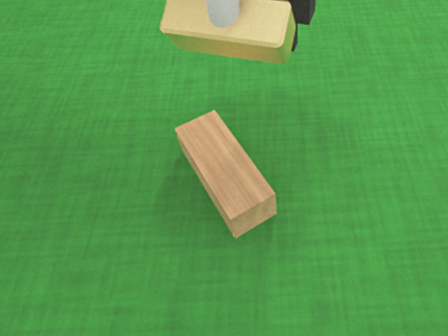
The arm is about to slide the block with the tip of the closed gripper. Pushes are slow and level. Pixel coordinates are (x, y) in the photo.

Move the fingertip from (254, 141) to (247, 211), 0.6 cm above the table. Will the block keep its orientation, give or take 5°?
No
